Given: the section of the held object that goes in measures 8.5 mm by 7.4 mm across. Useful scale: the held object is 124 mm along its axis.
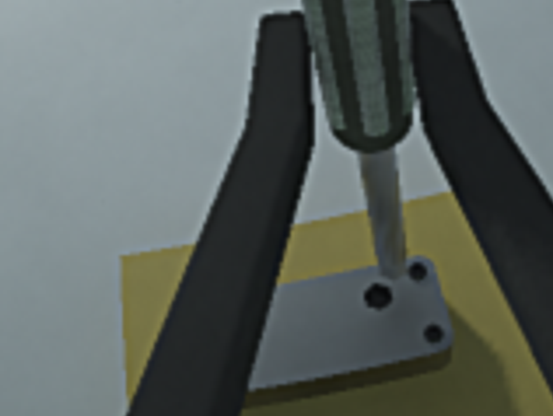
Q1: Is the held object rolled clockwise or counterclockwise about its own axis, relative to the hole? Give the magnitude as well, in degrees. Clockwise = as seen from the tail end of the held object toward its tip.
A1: Can't tell exactly from this view: somewhere between 20 degrees clockwise and 11 degrees counterclockwise. A closer look or another angle would help.
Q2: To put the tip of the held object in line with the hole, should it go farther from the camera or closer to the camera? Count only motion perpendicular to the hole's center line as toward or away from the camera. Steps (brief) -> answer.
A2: Tip at [393, 268], hole at [378, 296]
Gap along the axis ≈ 13.3 mm
Pushed straight in, it lands at [395, 286]
Its miss has a component of 7.1 px farther from the camera
Scale that way ≈ 3.1 px/mm
Offset = 7.1 / 3.1 = 2.3 mm
Final answer: closer
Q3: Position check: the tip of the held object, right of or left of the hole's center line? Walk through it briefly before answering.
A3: Tip at [393, 268], hole at [378, 296]
Gap along the axis ≈ 13.3 mm
Pushed straight in, it lands at [395, 286]
Its miss has a component of 18.6 px right
Scale that way ≈ 3.45 px/mm
Offset = 18.6 / 3.45 = 5.4 mm
Final answer: right
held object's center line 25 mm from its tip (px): [387, 226]
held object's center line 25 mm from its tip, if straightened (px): [388, 227]
